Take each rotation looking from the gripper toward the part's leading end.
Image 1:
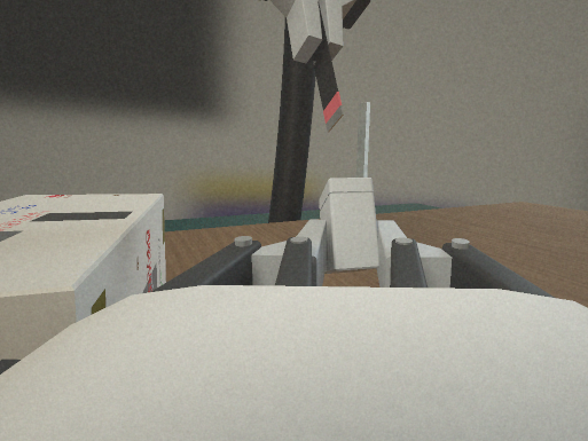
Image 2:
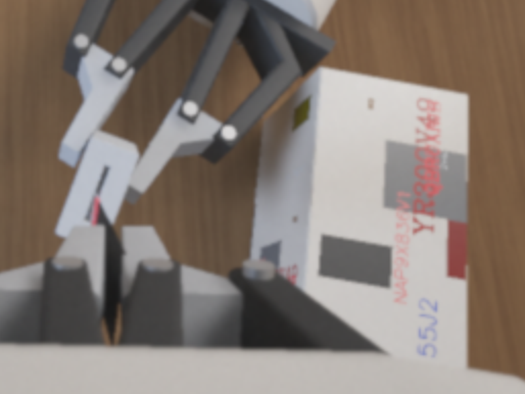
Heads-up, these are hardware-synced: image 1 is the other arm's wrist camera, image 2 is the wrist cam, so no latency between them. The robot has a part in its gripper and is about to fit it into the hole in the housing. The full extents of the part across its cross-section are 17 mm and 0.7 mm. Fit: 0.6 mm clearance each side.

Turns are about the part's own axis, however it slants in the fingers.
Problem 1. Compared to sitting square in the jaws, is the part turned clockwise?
yes
